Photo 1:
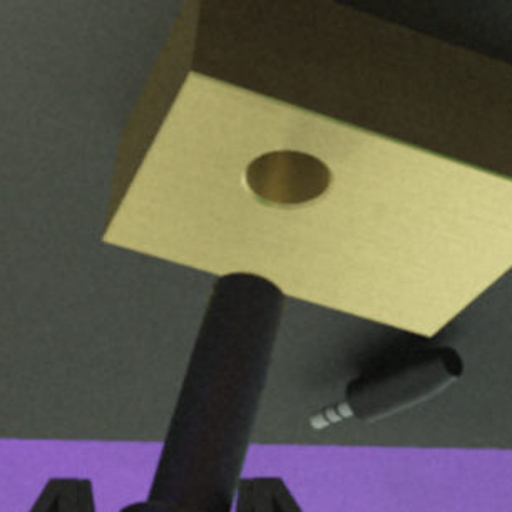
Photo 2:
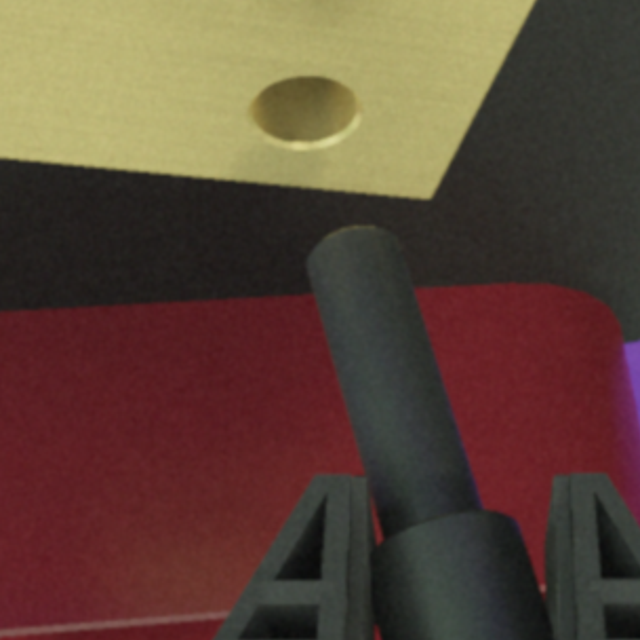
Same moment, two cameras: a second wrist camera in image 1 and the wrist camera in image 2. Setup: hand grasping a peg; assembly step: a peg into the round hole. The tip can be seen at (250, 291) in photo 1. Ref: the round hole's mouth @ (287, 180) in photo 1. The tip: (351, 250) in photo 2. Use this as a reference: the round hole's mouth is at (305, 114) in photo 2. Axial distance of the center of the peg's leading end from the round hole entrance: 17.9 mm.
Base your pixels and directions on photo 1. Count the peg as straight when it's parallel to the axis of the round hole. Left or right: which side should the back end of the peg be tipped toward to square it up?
Right
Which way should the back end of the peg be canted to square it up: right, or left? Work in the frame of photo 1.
It should be canted right.
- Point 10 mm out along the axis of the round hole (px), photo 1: (282, 242)
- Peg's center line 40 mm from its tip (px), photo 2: (461, 616)
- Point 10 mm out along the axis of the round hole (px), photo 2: (312, 190)
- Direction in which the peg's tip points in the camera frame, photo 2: [-0.27, -0.85, 0.46]
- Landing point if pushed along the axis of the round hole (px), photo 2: (337, 110)
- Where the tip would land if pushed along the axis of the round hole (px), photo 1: (261, 178)
